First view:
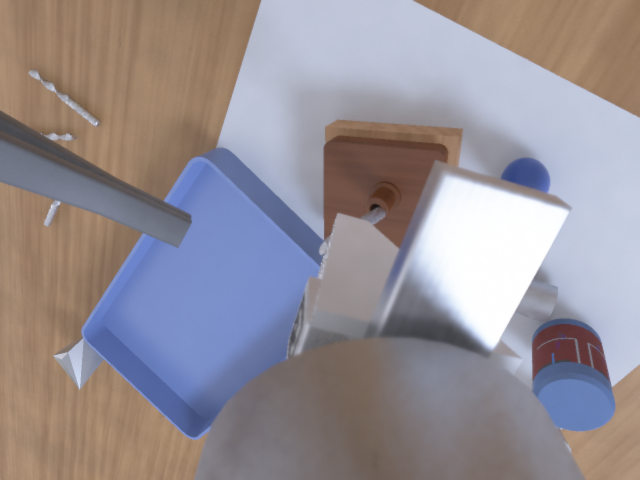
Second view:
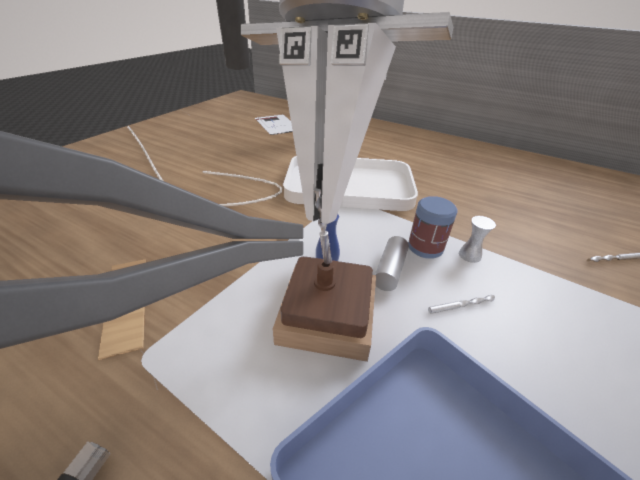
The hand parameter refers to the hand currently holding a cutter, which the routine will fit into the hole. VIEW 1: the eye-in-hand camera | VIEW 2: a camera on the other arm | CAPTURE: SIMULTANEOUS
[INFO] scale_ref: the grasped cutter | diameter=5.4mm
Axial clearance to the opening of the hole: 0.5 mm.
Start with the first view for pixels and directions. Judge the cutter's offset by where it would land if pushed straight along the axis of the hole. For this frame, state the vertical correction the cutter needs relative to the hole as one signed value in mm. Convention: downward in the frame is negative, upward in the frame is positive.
+1.0 mm
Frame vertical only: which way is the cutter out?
Toward the bottom
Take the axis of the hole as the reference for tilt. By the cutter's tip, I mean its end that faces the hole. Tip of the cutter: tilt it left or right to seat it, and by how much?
Left by 5.2°
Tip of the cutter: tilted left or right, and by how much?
Right by 5.2°
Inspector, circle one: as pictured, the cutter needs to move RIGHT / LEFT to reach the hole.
Left
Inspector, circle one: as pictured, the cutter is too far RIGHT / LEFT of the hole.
Right
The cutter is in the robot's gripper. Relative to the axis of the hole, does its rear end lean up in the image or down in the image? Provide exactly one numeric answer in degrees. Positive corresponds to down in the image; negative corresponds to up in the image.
-8.0
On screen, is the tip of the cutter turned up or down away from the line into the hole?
down
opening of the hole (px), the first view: (375, 209)
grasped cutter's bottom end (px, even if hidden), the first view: (380, 212)
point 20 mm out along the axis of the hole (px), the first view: (362, 226)
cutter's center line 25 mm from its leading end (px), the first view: (359, 225)
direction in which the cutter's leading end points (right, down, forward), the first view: [0.45, -0.26, 0.86]
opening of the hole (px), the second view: (325, 264)
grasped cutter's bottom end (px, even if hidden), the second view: (327, 261)
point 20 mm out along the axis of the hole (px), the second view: (327, 241)
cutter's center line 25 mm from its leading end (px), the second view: (323, 234)
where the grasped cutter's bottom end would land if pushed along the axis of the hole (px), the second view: (327, 262)
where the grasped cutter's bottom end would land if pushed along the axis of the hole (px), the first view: (380, 212)
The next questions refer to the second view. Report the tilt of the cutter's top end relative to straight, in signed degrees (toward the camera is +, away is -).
+4.2°
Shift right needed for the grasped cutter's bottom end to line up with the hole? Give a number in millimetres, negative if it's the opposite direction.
-1.3
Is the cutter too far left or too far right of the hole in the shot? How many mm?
Right, 1.3 mm
